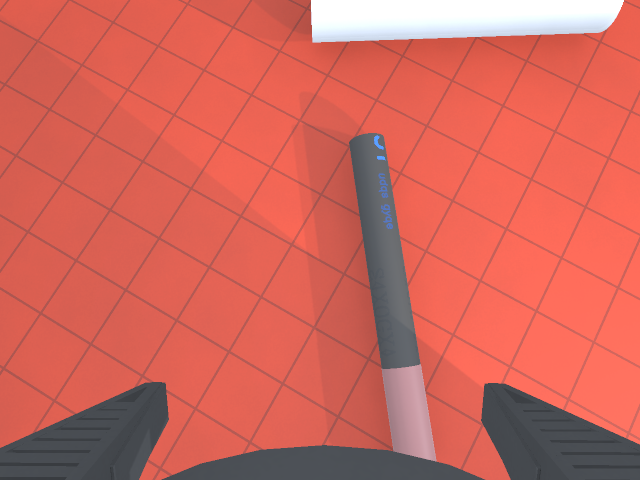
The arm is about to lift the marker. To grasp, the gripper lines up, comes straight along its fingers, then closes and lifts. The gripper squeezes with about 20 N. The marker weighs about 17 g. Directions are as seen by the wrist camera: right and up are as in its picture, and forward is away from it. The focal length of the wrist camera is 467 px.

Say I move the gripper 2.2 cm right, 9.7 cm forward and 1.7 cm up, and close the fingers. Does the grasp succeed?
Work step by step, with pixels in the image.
Open fingertips: (291, 286) and (456, 286)
Their height above the table: 0.6 cm
Way in: clear.
The fingers overlap it by 1.3 cm from their tips.
Width at the pads: 1.7 cm
Once gripped, the pads press on it about 5° from head-on.
Weight: about 17 g
Center of mass: (390, 294)
The pads can hold that.
Answer: Yes.

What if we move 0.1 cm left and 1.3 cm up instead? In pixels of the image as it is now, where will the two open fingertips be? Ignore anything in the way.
(161, 344) and (476, 344)

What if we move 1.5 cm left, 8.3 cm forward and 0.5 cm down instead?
(197, 343) and (373, 344)

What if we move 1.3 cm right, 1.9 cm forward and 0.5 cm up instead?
(240, 357) and (507, 357)

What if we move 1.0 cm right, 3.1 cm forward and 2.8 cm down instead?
(236, 458) and (479, 459)

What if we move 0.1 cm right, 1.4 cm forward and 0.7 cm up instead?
(189, 354) and (468, 354)

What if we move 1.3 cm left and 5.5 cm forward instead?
(183, 345) and (389, 346)

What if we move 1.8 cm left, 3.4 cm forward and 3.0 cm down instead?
(143, 463) and (381, 464)
